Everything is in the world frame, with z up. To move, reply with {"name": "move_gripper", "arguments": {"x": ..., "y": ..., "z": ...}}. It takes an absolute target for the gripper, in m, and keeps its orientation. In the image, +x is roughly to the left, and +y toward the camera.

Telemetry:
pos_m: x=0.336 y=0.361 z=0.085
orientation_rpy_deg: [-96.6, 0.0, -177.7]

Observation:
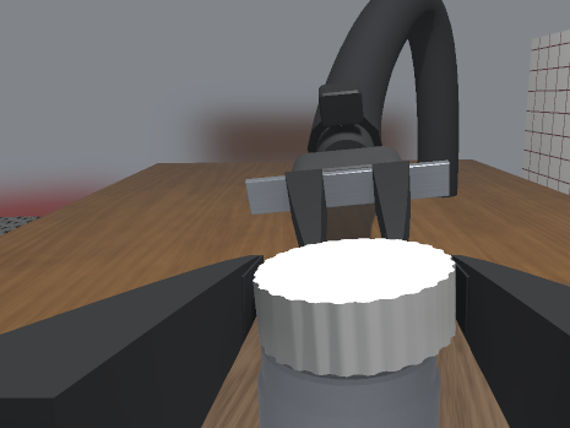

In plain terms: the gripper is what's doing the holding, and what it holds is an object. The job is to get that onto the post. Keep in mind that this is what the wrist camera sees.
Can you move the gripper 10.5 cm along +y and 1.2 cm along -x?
{"name": "move_gripper", "arguments": {"x": 0.324, "y": 0.466, "z": 0.085}}
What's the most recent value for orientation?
[-96.6, 0.0, -177.7]
